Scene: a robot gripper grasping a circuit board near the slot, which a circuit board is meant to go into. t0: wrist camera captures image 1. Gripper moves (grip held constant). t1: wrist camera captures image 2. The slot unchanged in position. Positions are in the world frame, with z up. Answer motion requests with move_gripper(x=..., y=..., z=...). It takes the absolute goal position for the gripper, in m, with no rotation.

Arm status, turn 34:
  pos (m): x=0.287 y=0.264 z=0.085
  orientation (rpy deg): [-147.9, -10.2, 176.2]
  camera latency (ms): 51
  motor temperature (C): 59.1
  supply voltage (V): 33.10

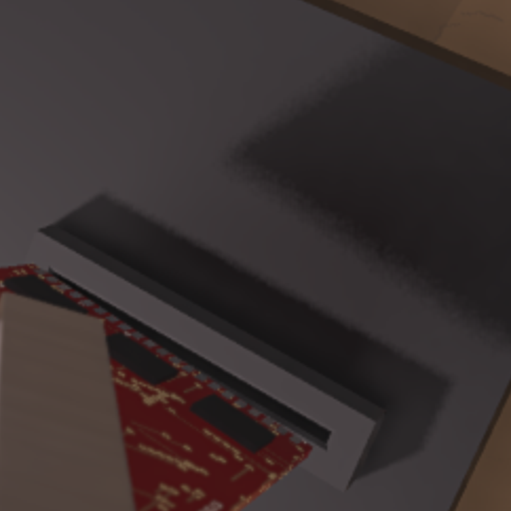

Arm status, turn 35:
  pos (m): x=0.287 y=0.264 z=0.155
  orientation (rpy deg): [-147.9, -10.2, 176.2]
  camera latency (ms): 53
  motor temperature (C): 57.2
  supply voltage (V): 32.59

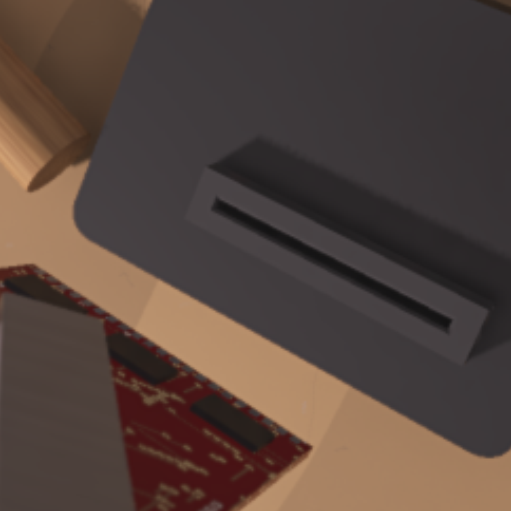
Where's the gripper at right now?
x=0.287 y=0.264 z=0.155
